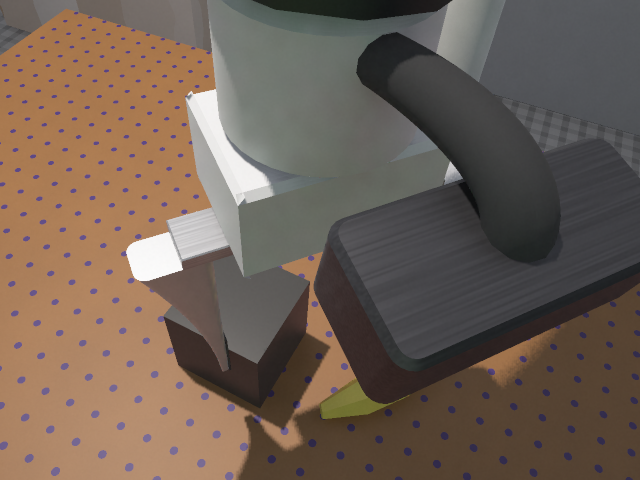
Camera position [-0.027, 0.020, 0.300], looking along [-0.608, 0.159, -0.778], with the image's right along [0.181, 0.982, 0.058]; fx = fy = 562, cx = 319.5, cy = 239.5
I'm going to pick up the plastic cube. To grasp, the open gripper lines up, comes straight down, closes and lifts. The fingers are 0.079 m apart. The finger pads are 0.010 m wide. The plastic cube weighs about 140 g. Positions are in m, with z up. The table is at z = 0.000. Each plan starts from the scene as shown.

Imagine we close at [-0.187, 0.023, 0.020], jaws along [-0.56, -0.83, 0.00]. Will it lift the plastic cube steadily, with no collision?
Yes

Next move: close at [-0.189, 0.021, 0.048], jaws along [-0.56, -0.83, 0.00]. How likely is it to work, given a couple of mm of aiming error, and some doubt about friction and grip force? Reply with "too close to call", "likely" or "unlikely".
likely

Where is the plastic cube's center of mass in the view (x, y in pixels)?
[241, 324]

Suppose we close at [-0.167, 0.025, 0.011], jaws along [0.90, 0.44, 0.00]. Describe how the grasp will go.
A finger hits the plastic cube on the way in.

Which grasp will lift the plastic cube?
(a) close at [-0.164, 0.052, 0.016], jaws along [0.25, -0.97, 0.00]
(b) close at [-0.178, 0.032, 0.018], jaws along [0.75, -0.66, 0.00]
(b)

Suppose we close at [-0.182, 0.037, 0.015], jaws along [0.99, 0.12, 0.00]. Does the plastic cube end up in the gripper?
No

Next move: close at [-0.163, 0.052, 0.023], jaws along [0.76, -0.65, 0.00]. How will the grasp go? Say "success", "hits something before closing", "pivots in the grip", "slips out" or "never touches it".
never touches it

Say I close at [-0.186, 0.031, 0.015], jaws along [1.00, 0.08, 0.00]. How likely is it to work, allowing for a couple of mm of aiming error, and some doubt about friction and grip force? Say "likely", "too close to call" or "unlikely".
too close to call

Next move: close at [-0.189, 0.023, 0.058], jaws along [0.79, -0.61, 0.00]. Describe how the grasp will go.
The fingers miss it, and close on air.
